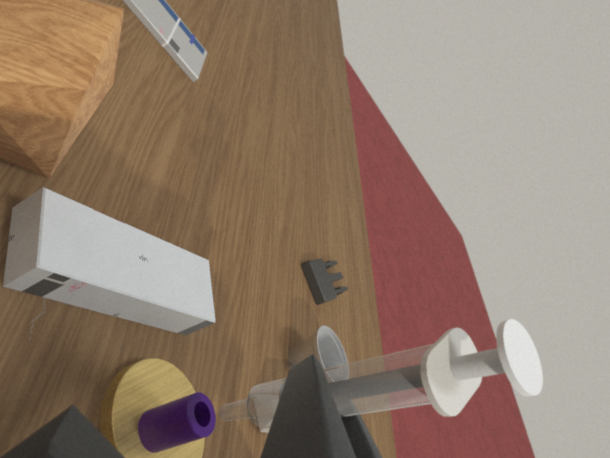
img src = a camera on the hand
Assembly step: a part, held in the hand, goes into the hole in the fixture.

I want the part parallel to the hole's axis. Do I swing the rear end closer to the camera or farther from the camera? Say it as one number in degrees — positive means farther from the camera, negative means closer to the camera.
16
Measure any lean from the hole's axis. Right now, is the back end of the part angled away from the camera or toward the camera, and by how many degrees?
Toward the camera, 16 degrees
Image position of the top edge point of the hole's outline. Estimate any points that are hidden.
x=199, y=401
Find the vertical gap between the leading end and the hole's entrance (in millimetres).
7.8
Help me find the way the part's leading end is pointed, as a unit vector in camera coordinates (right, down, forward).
[-0.67, 0.37, 0.64]
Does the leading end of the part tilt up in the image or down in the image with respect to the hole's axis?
up
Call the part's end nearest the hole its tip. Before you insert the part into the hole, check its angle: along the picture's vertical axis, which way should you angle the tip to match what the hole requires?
Down
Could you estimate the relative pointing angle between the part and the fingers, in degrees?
57
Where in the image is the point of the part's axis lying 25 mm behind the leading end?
x=278, y=402
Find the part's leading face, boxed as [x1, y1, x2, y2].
[218, 405, 230, 421]
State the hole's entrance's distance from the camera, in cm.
18.5 cm
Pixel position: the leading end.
x=224, y=412
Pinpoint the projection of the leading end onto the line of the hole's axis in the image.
x=221, y=407
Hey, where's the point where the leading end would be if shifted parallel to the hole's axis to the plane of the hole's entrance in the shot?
x=205, y=419
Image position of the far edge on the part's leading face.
x=230, y=411
